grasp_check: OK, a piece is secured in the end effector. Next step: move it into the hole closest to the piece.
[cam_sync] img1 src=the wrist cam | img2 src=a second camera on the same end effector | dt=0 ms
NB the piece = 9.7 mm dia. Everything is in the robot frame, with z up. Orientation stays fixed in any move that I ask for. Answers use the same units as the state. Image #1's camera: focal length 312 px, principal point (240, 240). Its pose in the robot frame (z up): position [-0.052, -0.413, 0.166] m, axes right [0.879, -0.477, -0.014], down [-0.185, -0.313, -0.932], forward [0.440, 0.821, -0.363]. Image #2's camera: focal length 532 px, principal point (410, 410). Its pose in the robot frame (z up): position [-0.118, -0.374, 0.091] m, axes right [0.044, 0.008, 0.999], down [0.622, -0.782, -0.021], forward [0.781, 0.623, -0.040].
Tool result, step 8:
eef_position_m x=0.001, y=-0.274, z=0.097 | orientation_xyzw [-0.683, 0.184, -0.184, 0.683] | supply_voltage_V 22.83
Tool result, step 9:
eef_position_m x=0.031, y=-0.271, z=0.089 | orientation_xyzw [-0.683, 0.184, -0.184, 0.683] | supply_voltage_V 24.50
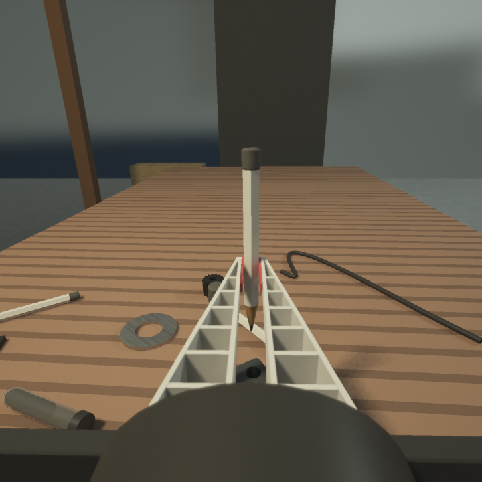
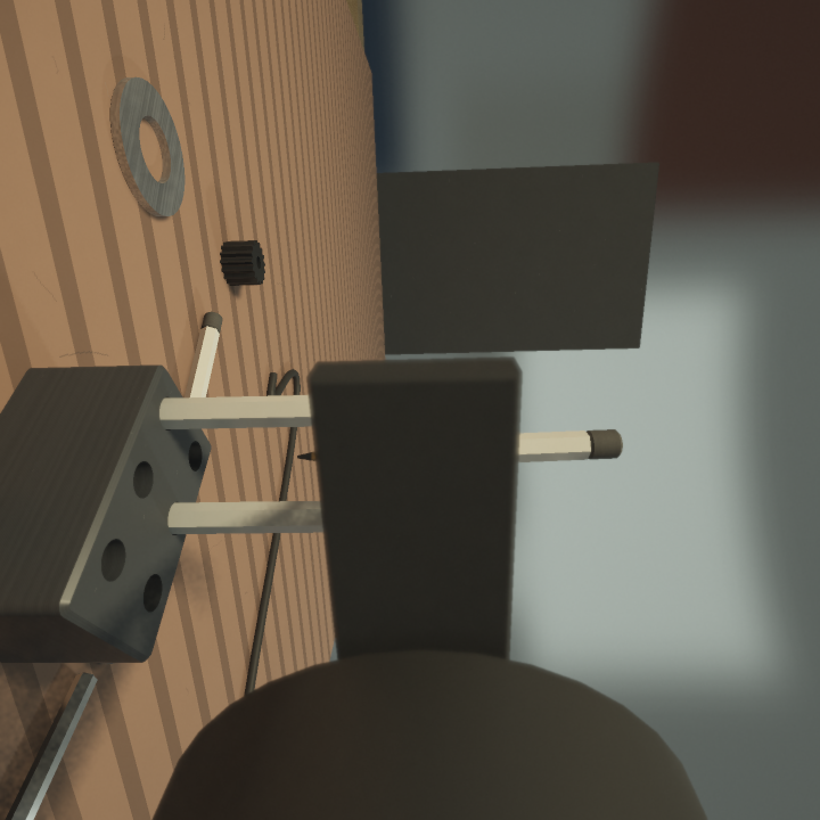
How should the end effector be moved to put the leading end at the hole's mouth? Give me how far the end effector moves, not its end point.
x=0.003, y=0.003, z=-0.036
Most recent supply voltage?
24.50 V
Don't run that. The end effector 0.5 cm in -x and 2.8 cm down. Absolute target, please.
x=0.026, y=-0.271, z=0.061
